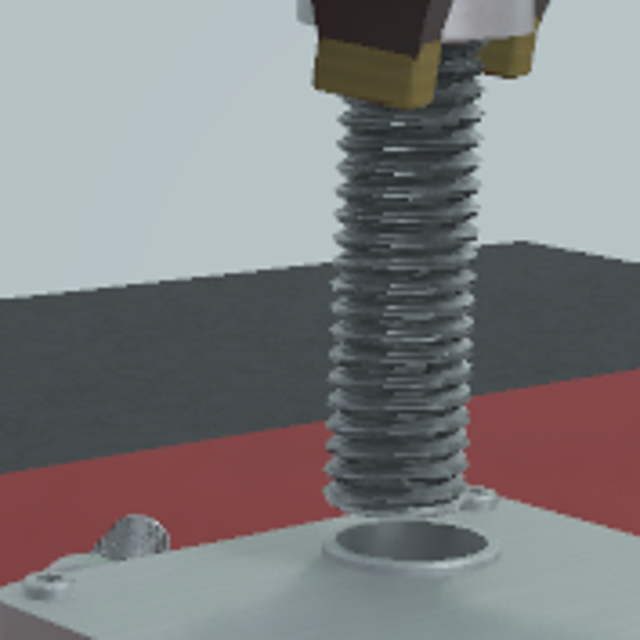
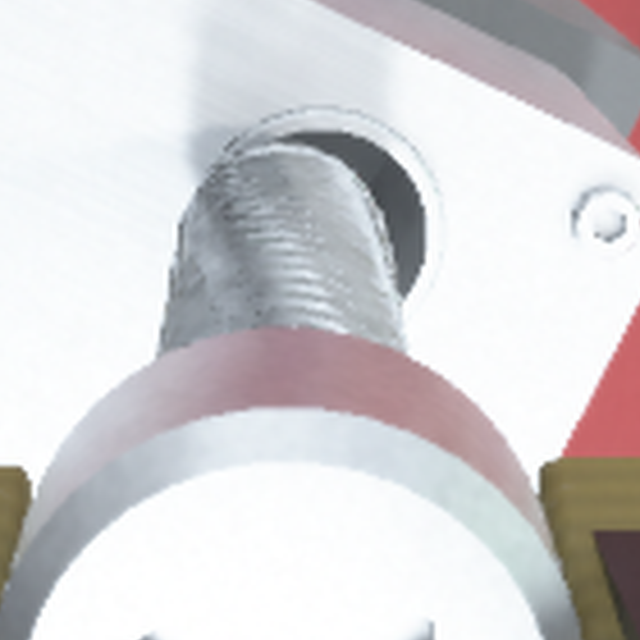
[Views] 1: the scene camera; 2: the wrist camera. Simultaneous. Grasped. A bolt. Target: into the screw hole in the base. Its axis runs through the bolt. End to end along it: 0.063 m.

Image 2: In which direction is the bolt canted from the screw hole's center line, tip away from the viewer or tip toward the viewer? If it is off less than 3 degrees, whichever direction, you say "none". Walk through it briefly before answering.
If it were straight, the bolt would be seen about 16° from end-on
It's seen about 17° from end-on
Its tail end leans 17 - 16 = 1° away from the viewer, so its tip points toward the viewer
Answer: none

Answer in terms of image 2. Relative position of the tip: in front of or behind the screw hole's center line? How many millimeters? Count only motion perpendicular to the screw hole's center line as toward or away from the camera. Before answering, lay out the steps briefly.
Image 2: tip at (282, 242), screw hole at (320, 235)
Image 1: tip at (394, 501), screw hole at (411, 540)
Let g be the gap along the axis, d the offset away from image 2's camera, and s the offset to the right in image 2
s ≈ -3.0 mm
In image 2 it looks 0.1 mm out along the axis: 0.28 g + 0.96 d + 0.04 s = 0.1
In image 1 it looks 4.2 mm out along the axis: 0.96 g - 0.07 d + 0.26 s = 4.2
Solving: g = 5.1 mm, d = -1.3 mm
Answer: 1.3 mm in front
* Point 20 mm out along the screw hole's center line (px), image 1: (417, 364)
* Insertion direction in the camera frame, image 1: [-0.04, 0.98, 0.21]
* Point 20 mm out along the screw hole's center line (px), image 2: (332, 319)
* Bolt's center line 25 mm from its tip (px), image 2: (283, 365)
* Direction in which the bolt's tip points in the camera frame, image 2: [0.00, -0.11, 0.99]
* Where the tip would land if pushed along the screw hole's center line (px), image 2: (280, 223)
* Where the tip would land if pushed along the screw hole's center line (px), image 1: (393, 546)

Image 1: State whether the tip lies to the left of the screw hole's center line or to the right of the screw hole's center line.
Left

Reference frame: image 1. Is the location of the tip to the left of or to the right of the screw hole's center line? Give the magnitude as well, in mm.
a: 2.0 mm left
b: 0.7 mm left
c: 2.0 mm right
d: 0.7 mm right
a
